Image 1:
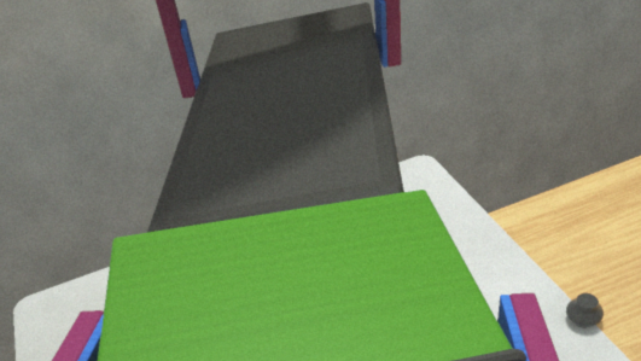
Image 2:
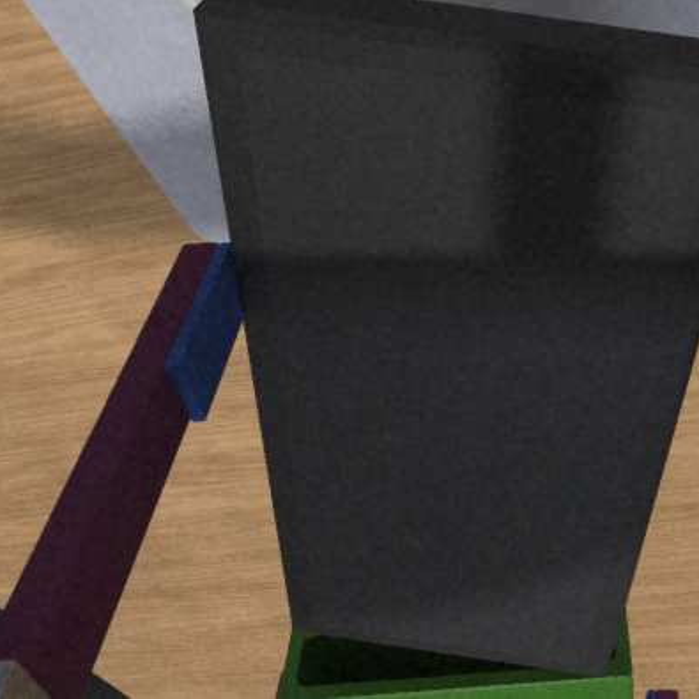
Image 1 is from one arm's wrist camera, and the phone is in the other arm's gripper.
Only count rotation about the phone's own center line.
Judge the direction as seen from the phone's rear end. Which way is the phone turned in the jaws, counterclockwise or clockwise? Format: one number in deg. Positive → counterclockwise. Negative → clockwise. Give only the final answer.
-7
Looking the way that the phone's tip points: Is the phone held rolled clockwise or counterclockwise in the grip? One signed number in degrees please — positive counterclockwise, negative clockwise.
-7
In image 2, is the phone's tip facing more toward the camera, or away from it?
Away
